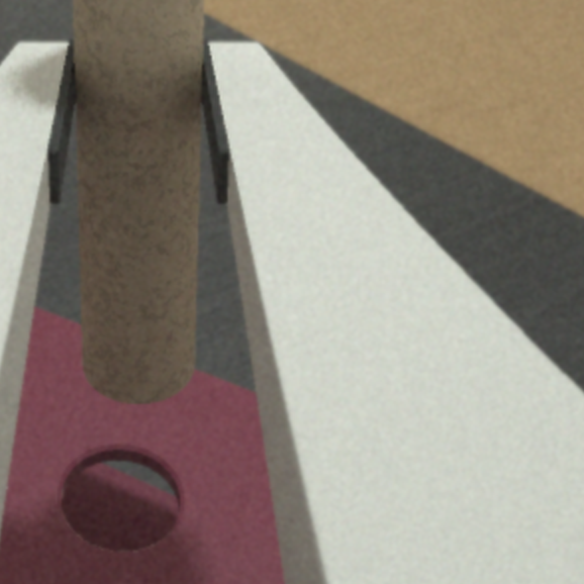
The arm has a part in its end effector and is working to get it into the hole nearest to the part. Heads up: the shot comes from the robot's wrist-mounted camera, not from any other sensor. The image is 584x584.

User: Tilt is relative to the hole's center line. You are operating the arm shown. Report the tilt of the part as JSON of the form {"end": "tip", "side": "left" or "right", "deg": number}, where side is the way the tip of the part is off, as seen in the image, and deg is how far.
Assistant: {"end": "tip", "side": "right", "deg": 4}
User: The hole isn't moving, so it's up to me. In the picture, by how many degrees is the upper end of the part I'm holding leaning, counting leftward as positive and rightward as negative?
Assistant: 4°
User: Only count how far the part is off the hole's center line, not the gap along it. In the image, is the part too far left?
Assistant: No
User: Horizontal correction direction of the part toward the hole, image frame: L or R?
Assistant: L
